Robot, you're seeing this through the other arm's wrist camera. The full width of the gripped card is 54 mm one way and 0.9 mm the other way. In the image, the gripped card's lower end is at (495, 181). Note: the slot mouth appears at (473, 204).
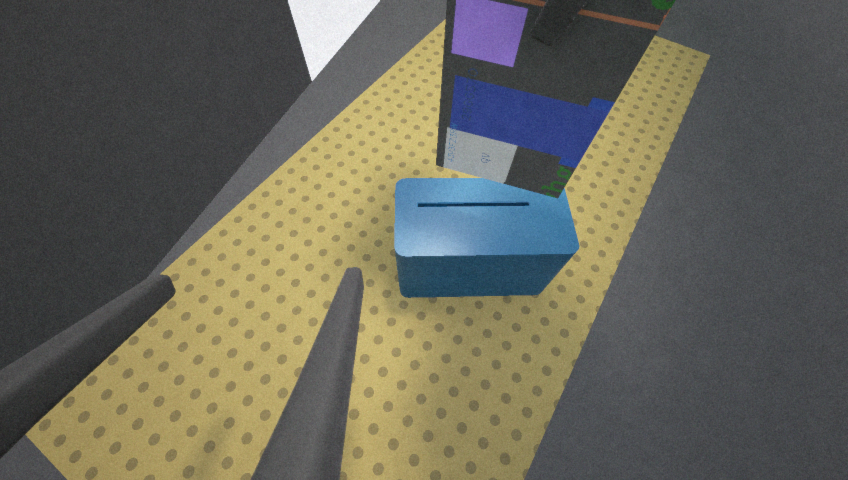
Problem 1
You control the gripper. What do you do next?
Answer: Roll the gripped card 20° counterclockwise, as seen from its back end. Shift the gripped card 6.8 mm left and 1.9 mm to the far side. Then push it straight in.
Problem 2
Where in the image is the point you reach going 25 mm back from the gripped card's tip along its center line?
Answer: (509, 137)
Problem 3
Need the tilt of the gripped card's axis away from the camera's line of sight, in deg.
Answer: 40
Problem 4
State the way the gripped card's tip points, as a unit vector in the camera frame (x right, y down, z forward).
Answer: [-0.03, 0.46, 0.89]
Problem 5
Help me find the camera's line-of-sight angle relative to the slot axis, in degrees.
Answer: 36
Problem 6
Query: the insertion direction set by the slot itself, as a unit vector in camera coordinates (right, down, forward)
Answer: [-0.03, 0.46, 0.89]
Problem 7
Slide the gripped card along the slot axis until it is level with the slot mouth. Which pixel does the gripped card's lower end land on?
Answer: (486, 210)
